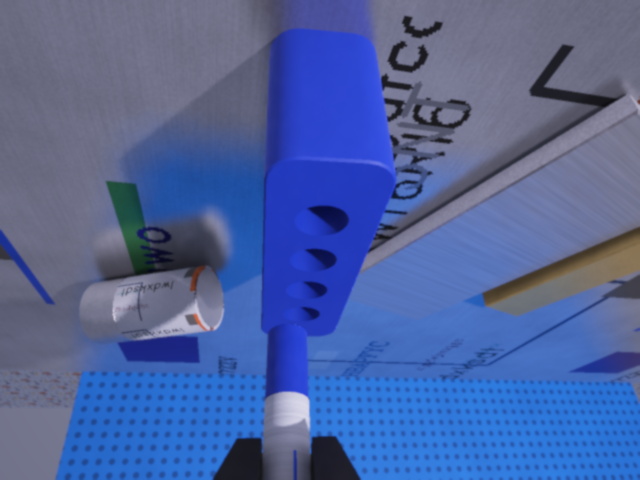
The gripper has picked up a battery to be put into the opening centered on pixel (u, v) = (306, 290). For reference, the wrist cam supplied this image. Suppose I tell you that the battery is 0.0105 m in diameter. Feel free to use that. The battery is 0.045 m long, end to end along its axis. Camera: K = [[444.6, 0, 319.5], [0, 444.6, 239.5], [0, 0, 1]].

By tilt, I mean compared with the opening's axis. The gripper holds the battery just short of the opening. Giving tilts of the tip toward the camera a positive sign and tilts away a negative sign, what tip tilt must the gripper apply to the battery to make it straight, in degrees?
+11°
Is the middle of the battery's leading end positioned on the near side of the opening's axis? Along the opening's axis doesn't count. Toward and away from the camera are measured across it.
No
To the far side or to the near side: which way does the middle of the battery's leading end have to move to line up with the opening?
Near side
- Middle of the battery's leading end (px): (287, 333)
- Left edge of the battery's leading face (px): (268, 333)
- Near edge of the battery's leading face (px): (287, 323)
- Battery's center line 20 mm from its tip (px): (286, 407)
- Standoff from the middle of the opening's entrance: 10.0 mm
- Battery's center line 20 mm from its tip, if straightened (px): (286, 412)
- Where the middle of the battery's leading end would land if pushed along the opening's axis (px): (287, 299)
